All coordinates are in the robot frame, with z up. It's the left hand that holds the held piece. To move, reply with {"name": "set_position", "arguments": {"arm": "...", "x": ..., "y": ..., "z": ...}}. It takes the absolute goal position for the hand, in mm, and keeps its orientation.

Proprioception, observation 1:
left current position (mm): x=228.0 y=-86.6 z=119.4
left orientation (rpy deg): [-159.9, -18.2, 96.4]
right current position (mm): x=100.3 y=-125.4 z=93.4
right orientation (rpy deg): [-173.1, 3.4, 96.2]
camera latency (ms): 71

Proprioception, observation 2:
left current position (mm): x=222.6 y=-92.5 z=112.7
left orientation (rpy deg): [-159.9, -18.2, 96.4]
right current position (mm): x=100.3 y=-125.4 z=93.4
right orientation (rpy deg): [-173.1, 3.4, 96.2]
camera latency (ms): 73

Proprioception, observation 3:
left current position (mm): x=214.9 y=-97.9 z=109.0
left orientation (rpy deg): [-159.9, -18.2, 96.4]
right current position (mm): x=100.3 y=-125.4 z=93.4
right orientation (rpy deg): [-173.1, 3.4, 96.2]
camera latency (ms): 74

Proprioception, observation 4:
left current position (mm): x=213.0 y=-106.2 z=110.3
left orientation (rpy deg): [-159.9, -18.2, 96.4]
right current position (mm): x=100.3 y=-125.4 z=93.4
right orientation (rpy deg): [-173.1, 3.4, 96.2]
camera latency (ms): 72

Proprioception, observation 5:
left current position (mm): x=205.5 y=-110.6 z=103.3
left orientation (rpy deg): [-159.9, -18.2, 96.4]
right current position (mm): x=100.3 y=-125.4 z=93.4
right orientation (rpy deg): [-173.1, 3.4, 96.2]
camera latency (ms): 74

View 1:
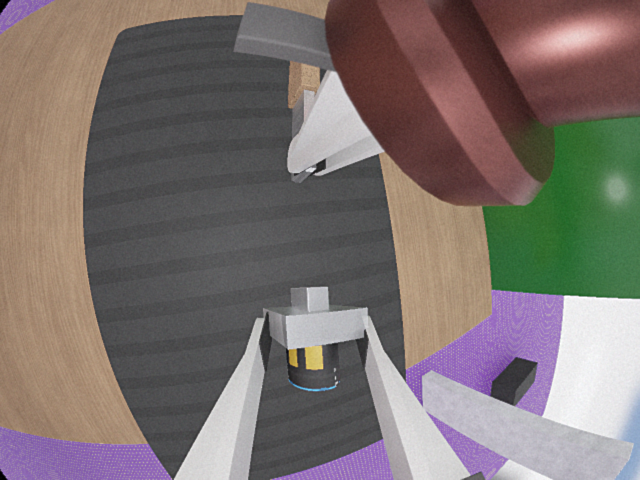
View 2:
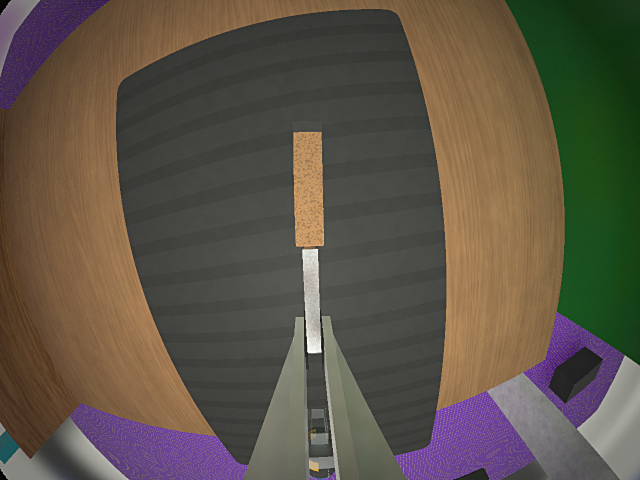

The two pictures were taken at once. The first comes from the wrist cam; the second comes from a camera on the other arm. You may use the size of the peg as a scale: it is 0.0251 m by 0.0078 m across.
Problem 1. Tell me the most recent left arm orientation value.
[-159.9, -18.2, 96.4]
